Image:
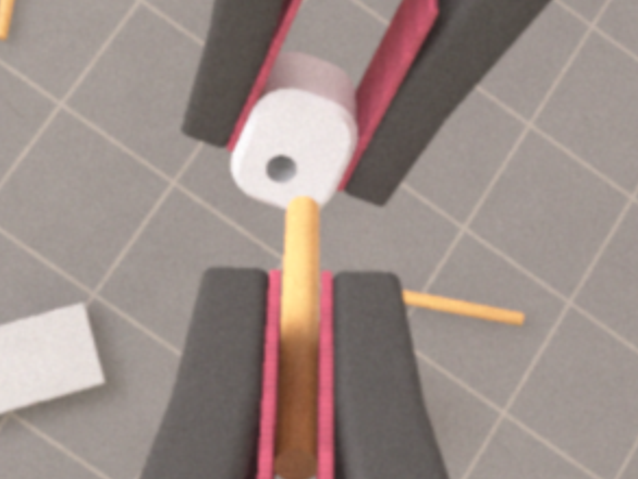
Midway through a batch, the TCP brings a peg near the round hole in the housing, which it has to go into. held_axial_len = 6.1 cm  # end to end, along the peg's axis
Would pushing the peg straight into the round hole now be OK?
No. Move the peg 4.0 mm left and 3.5 mm away from the camera. Then guide it straight in.
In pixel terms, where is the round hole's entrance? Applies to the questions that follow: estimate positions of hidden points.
(281, 169)
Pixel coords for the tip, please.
(303, 209)
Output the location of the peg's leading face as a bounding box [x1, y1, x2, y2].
[287, 195, 319, 223]
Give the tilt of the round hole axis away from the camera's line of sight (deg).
27.3 degrees
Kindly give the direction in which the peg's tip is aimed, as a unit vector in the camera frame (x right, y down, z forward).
[0.02, -0.47, 0.88]
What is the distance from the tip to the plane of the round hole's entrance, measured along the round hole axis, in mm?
20.3 mm
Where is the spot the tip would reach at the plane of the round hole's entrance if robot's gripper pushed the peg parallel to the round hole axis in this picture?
(304, 152)
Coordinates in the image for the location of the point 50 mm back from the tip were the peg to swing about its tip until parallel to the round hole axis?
(297, 407)
